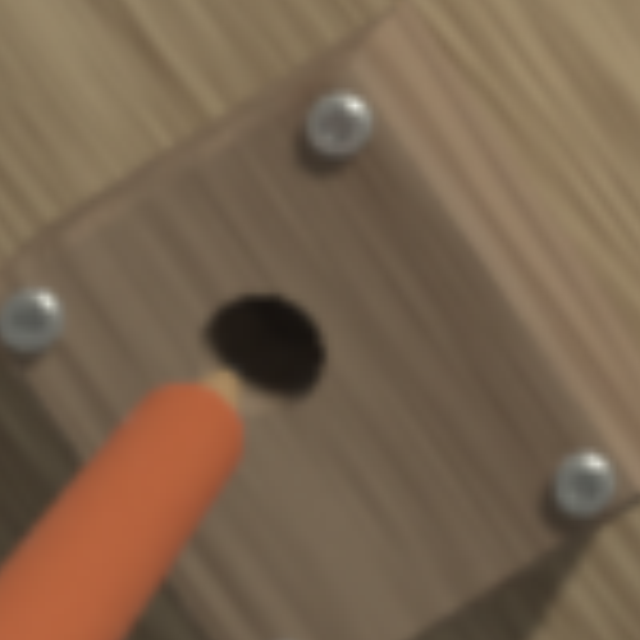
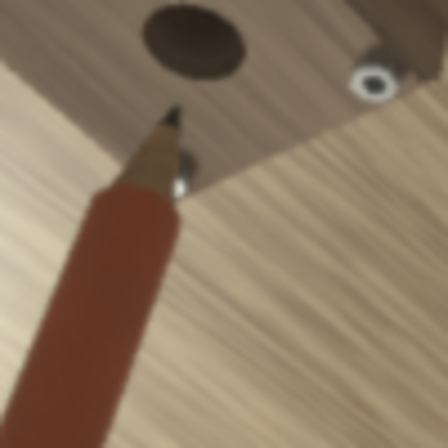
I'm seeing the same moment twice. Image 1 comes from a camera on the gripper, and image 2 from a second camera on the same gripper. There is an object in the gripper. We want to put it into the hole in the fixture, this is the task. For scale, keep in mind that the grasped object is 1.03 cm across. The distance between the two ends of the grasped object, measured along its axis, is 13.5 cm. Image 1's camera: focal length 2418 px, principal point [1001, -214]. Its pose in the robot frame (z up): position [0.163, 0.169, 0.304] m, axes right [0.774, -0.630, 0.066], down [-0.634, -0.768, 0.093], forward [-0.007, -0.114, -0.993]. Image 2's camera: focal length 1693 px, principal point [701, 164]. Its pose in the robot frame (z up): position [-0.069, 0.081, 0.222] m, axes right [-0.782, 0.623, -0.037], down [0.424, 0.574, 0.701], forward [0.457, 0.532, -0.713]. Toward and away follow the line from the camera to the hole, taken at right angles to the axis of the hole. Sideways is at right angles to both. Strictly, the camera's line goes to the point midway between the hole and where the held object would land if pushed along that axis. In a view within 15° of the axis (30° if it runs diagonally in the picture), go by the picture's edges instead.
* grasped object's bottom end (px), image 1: [235, 371]
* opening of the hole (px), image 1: [261, 354]
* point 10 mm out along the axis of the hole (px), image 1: [236, 389]
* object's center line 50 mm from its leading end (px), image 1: [69, 594]
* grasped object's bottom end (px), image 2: [176, 107]
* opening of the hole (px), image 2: [194, 43]
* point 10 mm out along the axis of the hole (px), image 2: [173, 98]
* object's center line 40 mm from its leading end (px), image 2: [76, 372]
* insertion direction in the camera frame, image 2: [0.04, -0.70, 0.71]
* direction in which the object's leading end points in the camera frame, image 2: [0.04, -0.70, 0.71]
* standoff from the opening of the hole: 9.9 mm
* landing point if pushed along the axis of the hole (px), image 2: [197, 53]
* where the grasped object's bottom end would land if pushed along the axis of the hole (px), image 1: [260, 338]
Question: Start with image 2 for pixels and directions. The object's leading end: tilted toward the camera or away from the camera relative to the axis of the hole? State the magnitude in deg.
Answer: 0°
